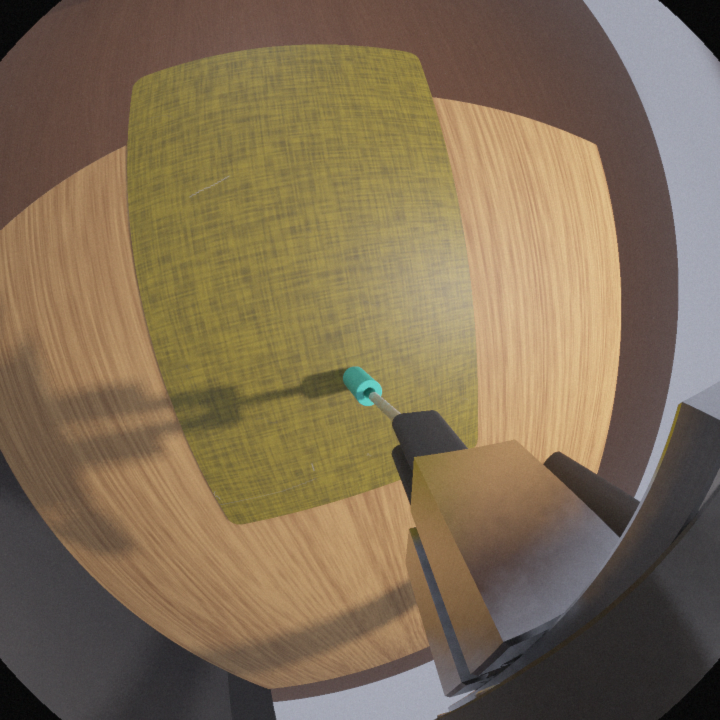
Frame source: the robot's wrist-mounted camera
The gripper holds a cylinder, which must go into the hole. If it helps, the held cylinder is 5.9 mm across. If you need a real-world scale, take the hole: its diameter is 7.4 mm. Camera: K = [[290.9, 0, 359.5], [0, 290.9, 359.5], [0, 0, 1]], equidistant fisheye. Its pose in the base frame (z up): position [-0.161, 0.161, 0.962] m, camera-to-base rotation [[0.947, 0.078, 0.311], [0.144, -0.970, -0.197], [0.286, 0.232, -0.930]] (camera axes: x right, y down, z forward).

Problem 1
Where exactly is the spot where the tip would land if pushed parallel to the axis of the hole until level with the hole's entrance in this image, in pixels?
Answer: (370, 393)
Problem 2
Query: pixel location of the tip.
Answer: (372, 396)
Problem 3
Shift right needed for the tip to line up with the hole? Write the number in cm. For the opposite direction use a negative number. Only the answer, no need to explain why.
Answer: -0.06
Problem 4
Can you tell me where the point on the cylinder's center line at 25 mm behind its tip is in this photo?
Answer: (390, 411)
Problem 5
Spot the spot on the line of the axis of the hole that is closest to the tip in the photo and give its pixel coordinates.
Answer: (371, 396)
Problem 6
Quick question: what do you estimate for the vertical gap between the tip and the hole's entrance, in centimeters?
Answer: 0.51 cm
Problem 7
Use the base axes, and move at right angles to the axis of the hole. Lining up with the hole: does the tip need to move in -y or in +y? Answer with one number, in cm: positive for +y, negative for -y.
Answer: -0.02
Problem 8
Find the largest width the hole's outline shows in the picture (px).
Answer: 12 px
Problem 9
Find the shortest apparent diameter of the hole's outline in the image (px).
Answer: 10 px
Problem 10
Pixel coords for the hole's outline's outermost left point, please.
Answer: (363, 394)
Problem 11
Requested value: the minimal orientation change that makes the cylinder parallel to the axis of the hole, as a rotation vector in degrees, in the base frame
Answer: [1, -3, 0]
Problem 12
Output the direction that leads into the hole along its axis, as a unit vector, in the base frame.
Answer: [0.00, 0.00, -1.00]
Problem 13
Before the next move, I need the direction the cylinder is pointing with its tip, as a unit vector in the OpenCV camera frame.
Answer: [-0.33, -0.22, 0.92]
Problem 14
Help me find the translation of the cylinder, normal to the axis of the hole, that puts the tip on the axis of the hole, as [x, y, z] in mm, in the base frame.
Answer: [-0.6, -0.2, 0.0]
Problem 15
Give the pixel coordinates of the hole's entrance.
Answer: (369, 393)
